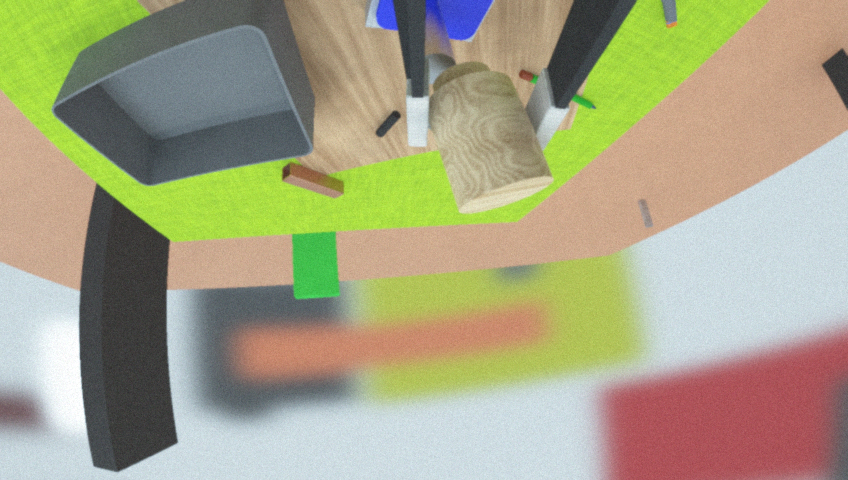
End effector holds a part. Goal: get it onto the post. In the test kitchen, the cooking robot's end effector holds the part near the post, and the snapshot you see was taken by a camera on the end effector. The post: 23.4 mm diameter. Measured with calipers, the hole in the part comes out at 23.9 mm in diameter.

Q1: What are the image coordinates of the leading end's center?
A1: (461, 79)
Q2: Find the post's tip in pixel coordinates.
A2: (434, 69)
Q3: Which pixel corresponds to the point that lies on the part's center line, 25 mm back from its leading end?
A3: (478, 121)
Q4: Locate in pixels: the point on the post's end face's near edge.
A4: (429, 54)
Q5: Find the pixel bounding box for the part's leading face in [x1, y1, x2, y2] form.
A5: [432, 61, 489, 96]
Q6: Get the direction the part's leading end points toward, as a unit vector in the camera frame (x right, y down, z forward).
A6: [-0.29, -0.95, 0.13]
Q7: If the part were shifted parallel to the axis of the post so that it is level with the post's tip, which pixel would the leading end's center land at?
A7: (457, 65)
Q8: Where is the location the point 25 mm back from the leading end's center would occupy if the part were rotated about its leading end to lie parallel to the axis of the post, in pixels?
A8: (471, 118)
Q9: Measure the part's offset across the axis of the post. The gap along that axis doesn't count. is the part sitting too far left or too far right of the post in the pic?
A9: too far right
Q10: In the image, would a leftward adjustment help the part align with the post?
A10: Yes
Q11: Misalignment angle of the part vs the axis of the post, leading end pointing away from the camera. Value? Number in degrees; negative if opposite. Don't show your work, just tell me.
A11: -10
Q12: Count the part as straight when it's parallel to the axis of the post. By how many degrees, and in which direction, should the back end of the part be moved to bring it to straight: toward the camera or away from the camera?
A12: 10°, toward the camera
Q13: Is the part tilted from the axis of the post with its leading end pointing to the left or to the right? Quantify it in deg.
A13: 7° left
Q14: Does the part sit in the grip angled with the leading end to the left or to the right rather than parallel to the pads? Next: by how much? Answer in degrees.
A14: 18° left
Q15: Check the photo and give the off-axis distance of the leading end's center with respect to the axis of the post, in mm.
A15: 12
